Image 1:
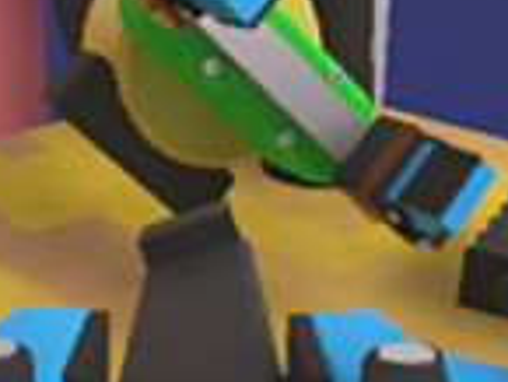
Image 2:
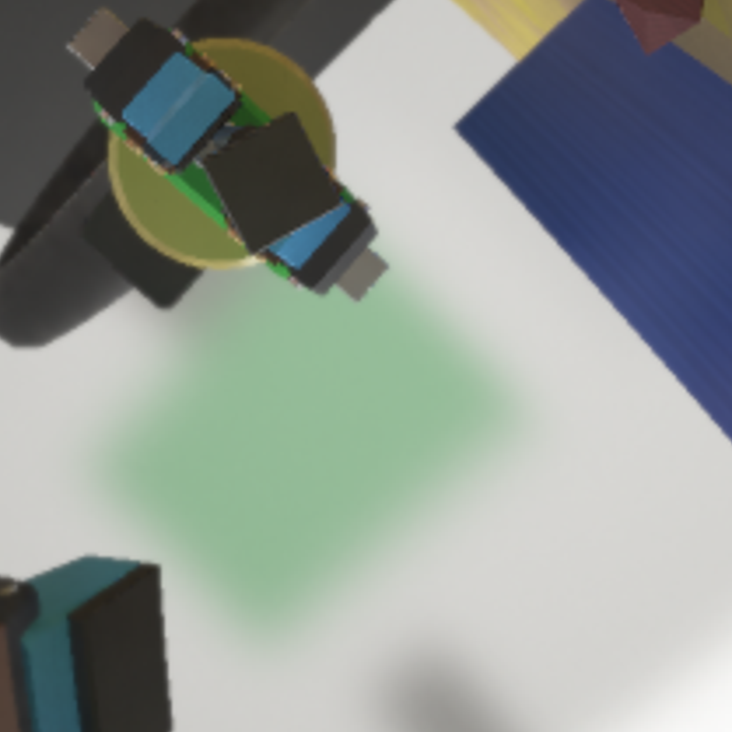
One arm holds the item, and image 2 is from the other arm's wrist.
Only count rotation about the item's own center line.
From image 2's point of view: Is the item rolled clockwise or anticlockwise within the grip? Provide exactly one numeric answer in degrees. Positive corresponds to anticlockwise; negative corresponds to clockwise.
-20
